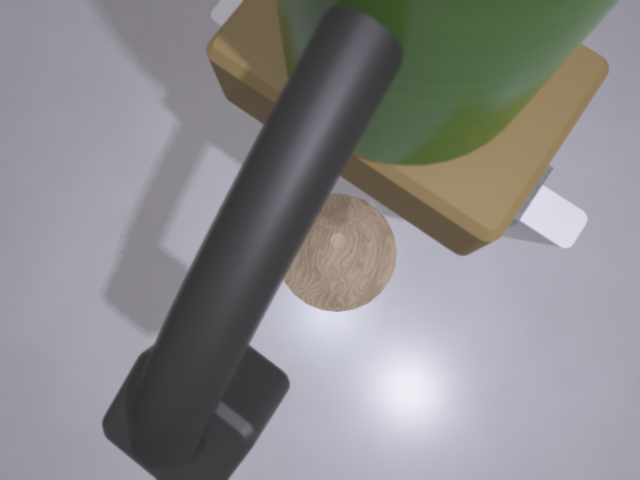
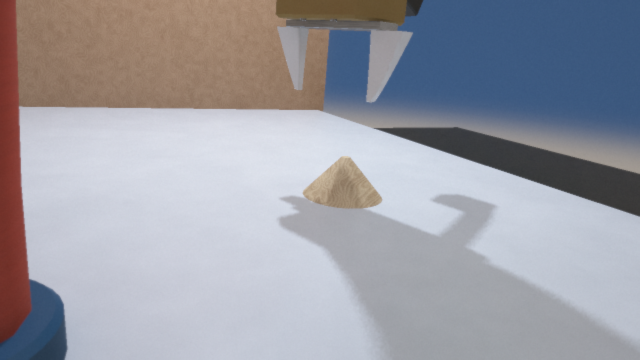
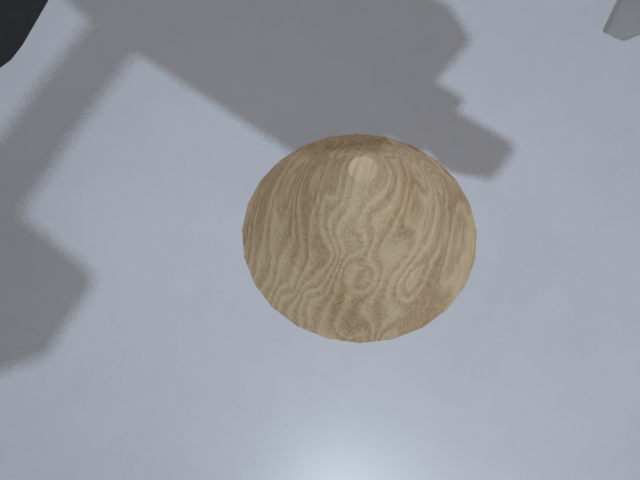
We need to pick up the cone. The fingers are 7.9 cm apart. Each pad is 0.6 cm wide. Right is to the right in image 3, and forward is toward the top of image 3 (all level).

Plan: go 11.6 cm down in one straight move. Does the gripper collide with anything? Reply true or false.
true
